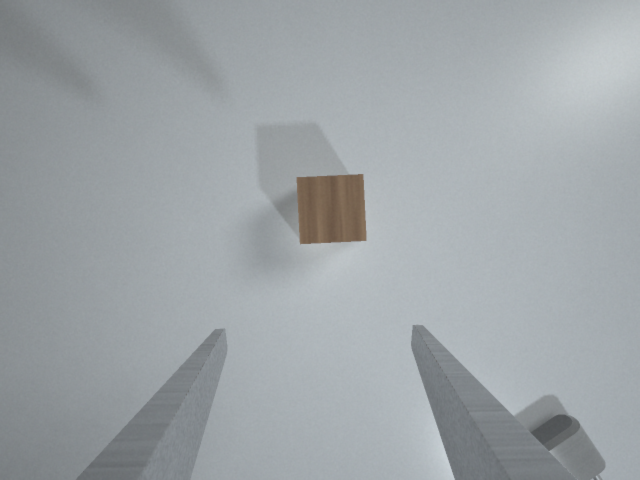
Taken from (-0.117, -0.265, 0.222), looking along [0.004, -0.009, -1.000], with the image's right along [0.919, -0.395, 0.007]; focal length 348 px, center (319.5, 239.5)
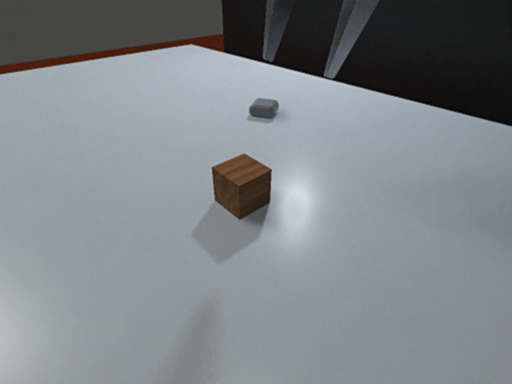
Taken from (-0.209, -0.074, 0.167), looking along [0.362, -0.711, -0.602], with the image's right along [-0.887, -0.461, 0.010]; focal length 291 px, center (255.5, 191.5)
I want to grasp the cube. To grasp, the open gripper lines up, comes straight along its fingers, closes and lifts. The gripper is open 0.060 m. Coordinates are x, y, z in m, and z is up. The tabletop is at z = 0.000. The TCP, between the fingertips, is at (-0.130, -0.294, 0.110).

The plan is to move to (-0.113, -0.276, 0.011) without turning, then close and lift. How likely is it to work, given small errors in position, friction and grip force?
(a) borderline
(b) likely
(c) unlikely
c

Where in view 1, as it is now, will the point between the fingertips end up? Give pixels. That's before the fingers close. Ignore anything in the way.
(331, 251)
